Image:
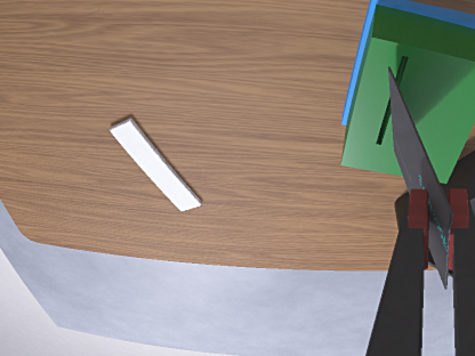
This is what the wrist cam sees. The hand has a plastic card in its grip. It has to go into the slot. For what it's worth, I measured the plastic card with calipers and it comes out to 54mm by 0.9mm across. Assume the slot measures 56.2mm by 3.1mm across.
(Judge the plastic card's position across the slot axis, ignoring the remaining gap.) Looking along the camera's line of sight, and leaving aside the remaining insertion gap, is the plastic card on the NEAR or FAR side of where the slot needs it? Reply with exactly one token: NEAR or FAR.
FAR
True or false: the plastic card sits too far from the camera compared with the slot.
True
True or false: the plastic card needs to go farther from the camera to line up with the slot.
False
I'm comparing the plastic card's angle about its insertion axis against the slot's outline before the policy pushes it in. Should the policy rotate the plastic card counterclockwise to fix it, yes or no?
No.
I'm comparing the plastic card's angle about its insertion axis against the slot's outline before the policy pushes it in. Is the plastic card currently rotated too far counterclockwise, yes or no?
Yes.
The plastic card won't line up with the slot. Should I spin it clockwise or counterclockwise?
Spin it 17° clockwise.
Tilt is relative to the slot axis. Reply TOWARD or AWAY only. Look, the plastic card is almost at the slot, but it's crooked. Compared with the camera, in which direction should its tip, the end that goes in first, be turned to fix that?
AWAY
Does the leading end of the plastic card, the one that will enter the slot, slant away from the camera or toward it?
toward
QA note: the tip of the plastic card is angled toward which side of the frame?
Left
